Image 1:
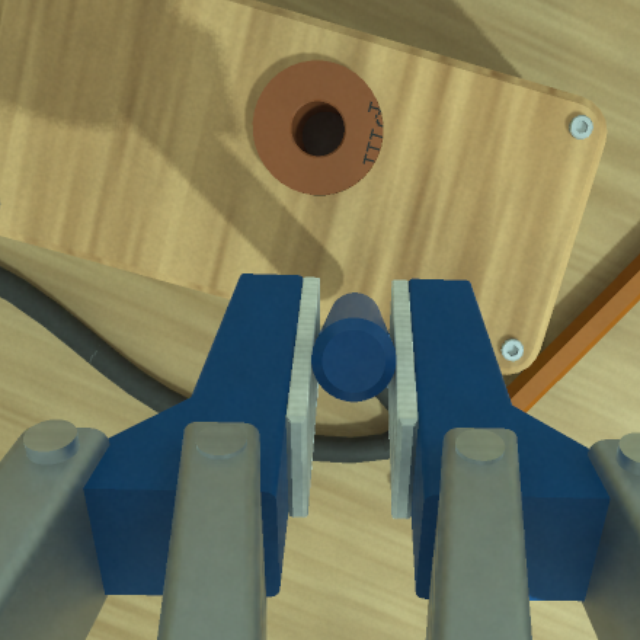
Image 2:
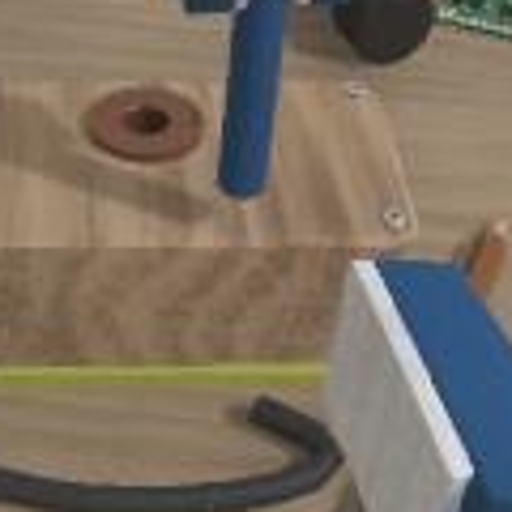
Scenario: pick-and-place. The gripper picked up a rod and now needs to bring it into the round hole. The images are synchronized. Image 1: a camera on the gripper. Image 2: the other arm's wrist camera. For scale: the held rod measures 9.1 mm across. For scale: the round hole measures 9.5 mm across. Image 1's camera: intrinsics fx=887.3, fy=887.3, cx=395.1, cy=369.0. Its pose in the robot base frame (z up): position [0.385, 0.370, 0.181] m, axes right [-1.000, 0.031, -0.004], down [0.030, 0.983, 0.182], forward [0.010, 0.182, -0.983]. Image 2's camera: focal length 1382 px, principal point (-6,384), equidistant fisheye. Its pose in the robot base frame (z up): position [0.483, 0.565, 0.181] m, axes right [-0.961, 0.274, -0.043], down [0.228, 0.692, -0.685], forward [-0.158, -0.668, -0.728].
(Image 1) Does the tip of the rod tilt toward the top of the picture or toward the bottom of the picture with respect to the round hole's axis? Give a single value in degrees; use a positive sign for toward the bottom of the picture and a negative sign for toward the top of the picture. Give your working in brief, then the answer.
Tip at (355,317)
50 mm back along its center line: (354,347)
If it were straight, that would be at (334,369)
The difference has a component of 21.8 px toward the top of the picture
At about 8.08 px/mm, that's 21.8 / 8.08 = 2.7 mm
Its rear end leans asin(2.7 / 50) = 3° that way, so its tip points toward the bottom of the picture
=> 3
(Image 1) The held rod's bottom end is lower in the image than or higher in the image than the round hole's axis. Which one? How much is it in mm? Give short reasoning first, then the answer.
Tip at (355,317), round hole at (317,128)
Gap along the axis ≈ 6.1 mm
Pushed straight in, it lands at (356,313)
Its miss has a component of 185.1 px toward the bottom of the picture
Scale that way ≈ 5.6 px/mm
Offset = 185.1 / 5.6 = 33.1 mm
=> 33.1 mm lower
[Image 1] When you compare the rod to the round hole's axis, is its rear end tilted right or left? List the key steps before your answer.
Tip at (355,317)
50 mm back along its center line: (354,347)
If it were straight, that would be at (334,369)
The difference has a component of 19.6 px right
At about 8.2 px/mm, that's 19.6 / 8.2 = 2.4 mm
Its rear end leans asin(2.4 / 50) = 3° that way, so its tip points left
=> Right
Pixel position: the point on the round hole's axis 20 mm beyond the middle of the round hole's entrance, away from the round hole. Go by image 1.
(306,117)
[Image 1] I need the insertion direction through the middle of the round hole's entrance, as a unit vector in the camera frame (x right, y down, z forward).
[0.00, -0.18, 0.98]
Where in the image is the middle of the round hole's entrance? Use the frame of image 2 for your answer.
(146,119)
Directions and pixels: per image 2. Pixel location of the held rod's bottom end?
(240,189)
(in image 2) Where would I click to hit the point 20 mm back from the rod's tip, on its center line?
(251,94)
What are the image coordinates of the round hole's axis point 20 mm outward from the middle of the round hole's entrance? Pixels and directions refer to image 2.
(148,35)
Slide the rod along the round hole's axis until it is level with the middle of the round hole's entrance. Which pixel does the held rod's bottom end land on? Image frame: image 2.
(238,215)
